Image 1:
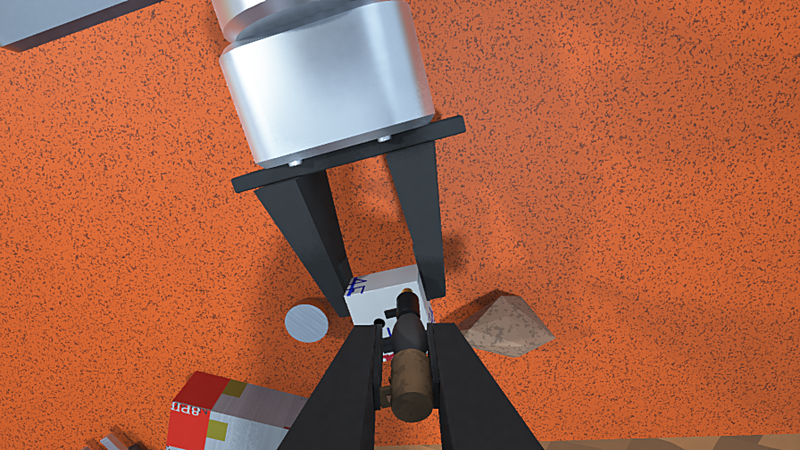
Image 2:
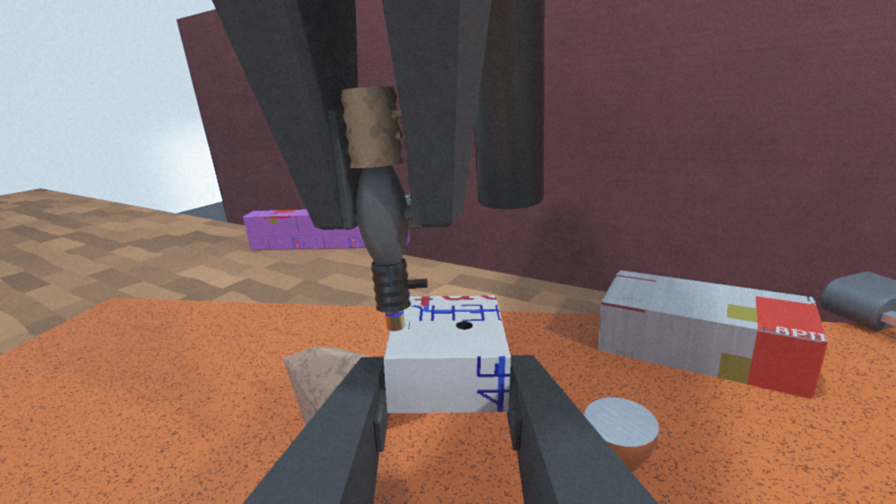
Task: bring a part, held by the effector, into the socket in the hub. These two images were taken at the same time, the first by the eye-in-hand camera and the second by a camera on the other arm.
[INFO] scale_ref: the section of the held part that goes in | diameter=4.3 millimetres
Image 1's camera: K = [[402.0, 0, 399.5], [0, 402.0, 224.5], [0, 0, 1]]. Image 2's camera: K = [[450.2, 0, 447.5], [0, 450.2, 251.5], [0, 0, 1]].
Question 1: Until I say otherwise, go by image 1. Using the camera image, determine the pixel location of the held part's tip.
(407, 292)
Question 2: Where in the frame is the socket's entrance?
(379, 323)
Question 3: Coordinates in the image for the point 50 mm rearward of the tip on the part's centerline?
(412, 403)
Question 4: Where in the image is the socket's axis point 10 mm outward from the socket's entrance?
(375, 338)
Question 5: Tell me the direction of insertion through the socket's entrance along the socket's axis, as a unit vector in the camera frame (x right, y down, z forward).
[0.08, -0.33, 0.94]
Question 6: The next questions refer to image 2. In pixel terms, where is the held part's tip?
(396, 327)
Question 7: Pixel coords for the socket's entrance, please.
(464, 325)
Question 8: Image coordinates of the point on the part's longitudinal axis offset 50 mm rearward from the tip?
(369, 96)
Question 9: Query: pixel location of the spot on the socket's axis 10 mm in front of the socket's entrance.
(464, 291)
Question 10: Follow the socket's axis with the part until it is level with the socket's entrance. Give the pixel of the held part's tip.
(397, 358)
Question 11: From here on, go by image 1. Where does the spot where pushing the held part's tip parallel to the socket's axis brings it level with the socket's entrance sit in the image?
(408, 282)
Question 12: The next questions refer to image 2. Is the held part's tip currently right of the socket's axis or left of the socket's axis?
Left
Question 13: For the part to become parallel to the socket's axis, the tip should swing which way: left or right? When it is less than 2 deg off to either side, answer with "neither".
Left
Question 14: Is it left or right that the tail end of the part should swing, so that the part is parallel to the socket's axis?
Right
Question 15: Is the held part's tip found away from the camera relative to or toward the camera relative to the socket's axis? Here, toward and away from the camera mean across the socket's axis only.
Toward
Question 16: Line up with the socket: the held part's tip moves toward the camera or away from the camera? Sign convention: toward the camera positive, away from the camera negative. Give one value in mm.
-14.5
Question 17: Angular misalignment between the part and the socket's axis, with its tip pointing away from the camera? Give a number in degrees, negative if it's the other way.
-5.1
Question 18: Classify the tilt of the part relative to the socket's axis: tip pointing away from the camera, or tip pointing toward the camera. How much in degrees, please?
Toward, 5.1 deg
